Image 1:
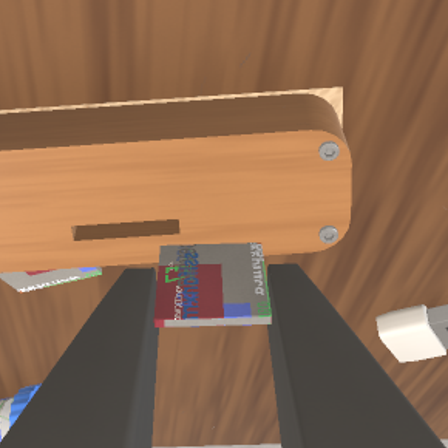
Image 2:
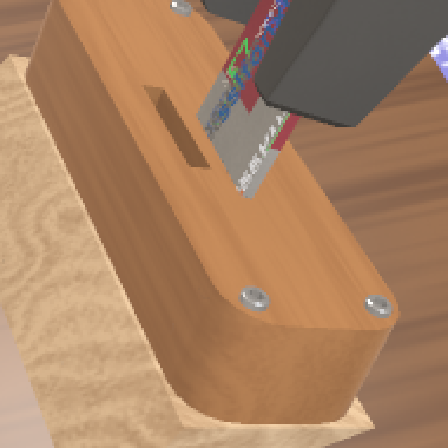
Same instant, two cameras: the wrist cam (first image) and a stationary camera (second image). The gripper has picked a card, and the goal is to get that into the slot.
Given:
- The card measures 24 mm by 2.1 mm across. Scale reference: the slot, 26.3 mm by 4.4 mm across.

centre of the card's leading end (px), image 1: [210, 247]
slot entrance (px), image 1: [125, 230]
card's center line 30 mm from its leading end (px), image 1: [212, 316]
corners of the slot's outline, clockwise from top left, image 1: [70, 226], [178, 218], [180, 234], [73, 241]
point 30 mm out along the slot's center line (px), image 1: [116, 308]
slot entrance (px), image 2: [175, 125]
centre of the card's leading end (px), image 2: [222, 156]
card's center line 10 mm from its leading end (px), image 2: [250, 107]
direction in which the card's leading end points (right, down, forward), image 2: [-0.49, 0.79, 0.37]
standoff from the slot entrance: 7.5 mm
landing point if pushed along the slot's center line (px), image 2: [206, 192]
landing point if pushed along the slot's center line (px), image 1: [210, 230]

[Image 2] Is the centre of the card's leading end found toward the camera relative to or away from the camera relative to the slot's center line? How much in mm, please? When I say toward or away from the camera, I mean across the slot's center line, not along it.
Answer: toward, 18.4 mm

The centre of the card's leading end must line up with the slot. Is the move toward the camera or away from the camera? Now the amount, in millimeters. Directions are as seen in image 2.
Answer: away, 18.4 mm

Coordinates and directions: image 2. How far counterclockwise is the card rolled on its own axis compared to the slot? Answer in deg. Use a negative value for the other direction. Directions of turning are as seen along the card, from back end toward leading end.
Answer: -2

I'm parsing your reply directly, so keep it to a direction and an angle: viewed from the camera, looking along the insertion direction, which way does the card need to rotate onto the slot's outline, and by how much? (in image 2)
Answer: counterclockwise 2°

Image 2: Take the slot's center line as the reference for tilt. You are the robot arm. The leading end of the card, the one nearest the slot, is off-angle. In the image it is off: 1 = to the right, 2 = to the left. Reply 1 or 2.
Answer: 2

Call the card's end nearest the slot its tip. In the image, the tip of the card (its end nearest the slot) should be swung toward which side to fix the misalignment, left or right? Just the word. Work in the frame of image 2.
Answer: right

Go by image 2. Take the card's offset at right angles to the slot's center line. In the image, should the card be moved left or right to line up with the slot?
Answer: Left

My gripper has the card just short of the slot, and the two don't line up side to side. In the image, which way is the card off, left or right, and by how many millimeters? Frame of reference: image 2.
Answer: Right, 9.5 mm
